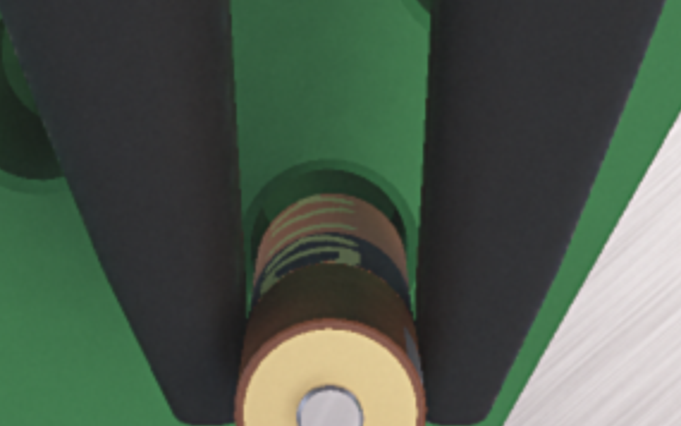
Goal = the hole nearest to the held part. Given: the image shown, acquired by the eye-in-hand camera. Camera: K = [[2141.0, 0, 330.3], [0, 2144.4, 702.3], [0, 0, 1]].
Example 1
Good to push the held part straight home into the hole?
Yes. It's lined up and straight, so slide it straight in.
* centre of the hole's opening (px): x=329, y=251
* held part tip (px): x=331, y=268
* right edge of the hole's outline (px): x=408, y=251
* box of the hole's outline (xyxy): [250, 171, 407, 329]
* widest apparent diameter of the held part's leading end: 149 px
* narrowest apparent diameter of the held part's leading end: 148 px
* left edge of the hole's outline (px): x=250, y=251
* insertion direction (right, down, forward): [0.00, -0.41, 0.91]
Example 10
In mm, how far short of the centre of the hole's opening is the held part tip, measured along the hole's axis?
Can't tell exactly from nearly end-on: roughly 1 to 24 mm. A side view would settle it.
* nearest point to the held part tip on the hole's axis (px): x=329, y=263
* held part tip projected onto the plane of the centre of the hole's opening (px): x=331, y=256
